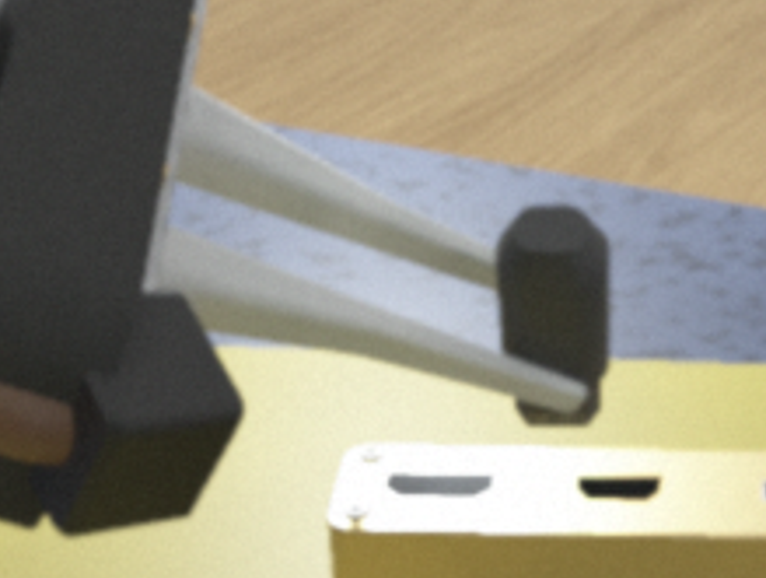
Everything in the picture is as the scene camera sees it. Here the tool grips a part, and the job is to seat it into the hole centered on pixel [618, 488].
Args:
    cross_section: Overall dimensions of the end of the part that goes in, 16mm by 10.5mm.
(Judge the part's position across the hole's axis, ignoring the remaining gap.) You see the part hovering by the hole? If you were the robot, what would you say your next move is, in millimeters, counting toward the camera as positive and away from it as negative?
-5 mm
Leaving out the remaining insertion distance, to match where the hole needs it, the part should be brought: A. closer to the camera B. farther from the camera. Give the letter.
B
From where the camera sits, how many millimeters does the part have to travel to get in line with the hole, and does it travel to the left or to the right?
11 mm, to the right
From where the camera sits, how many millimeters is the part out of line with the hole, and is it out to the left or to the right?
11 mm, to the left
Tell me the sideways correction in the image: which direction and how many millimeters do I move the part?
Right, 11 mm
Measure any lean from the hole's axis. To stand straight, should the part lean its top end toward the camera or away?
away
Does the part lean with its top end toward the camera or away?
toward
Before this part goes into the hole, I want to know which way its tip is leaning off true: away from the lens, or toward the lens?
Away from the lens
